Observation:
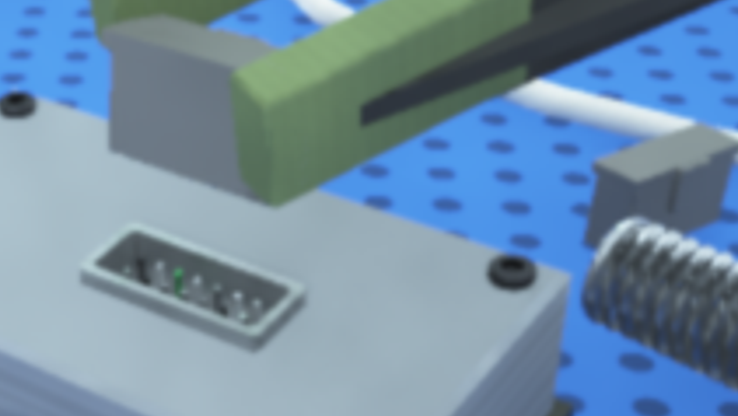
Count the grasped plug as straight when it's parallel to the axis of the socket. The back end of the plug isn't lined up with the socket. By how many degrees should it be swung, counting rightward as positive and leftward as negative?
-5°
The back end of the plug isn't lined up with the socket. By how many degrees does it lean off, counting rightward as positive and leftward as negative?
+5°
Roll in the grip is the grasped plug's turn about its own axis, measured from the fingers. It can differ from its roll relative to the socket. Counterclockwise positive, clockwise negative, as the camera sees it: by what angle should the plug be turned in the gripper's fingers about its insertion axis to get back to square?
-19°
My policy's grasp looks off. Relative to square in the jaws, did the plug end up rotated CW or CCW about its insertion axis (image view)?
CCW
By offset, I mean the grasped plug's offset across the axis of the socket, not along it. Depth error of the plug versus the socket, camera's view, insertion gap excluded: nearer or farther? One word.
nearer
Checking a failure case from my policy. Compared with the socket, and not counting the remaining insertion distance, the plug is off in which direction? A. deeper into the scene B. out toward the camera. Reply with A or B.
B
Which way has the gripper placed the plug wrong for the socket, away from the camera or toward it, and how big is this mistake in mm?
Toward the camera, 3.9 mm.
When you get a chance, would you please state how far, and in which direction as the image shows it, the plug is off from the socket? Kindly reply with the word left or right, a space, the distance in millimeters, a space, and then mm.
right 2.5 mm
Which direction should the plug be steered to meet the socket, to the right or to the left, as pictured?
It should be steered to the left.
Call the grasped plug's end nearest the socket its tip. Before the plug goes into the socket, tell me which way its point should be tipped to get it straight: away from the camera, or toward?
Away
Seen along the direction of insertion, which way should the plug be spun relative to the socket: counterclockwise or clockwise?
It should be spun counterclockwise.
